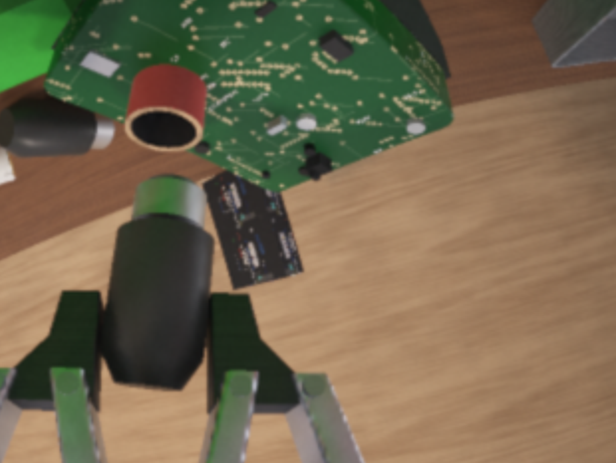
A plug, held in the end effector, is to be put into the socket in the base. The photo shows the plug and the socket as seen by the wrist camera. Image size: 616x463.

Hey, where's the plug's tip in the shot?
(172, 186)

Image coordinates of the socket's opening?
(163, 130)

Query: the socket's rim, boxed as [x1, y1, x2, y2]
[130, 110, 197, 148]

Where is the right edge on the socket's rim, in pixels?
(196, 134)

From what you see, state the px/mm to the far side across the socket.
2.1

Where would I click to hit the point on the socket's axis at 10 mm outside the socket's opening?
(159, 161)

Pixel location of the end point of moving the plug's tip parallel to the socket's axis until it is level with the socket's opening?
(180, 122)

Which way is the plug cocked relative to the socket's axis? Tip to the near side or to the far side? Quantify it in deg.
0°

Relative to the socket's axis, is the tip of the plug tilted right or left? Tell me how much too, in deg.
0°

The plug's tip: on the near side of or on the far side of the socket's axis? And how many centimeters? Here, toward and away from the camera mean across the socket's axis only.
0.5 cm to the near side

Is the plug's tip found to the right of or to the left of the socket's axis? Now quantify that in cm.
0.4 cm right
